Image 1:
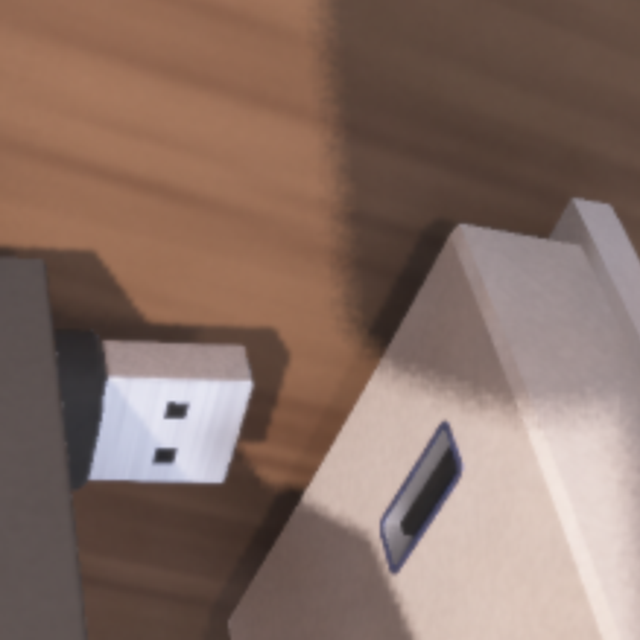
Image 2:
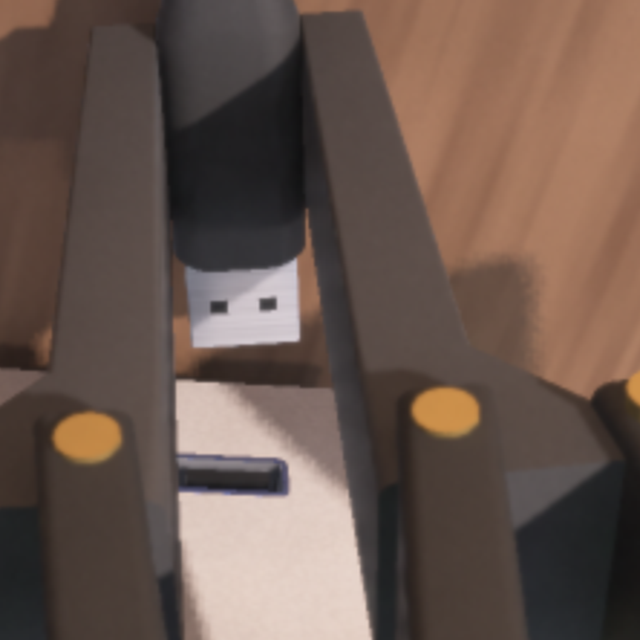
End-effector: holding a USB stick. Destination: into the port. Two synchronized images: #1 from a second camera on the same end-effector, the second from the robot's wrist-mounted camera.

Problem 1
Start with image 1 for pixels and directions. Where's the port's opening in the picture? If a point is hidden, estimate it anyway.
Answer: (419, 499)

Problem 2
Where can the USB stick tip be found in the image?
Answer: (235, 415)

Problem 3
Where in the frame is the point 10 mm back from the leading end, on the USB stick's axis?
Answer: (115, 412)

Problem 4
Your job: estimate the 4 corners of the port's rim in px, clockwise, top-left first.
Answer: (444, 426), (459, 470), (394, 568), (382, 525)

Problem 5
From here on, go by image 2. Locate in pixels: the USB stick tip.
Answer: (244, 333)

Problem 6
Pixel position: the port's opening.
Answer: (228, 475)

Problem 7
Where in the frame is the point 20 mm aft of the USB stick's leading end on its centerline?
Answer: (236, 185)

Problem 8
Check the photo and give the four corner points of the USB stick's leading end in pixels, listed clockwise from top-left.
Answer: (190, 324), (296, 317), (300, 342), (191, 349)

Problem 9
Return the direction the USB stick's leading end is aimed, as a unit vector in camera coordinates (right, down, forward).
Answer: [0.03, 0.87, 0.48]

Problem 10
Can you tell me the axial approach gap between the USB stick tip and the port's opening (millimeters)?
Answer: 15.6 mm

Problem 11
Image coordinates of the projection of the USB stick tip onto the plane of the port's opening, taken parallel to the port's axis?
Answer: (229, 435)

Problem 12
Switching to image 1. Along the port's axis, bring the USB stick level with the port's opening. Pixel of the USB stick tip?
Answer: (403, 438)

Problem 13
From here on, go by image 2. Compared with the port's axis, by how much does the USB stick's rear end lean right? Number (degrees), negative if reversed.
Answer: -9.3

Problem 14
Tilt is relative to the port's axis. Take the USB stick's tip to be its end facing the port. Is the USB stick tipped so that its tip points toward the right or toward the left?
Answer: Its tip points toward the right.

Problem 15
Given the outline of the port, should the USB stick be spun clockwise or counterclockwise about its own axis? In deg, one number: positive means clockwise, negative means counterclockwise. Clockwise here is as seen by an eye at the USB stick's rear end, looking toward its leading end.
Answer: 0.0

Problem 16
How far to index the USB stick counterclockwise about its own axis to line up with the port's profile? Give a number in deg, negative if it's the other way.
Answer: 0.0

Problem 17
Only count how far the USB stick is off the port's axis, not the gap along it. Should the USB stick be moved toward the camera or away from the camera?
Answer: toward the camera

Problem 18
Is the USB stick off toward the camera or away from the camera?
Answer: away from the camera

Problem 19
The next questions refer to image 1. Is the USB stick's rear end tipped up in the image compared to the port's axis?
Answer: No
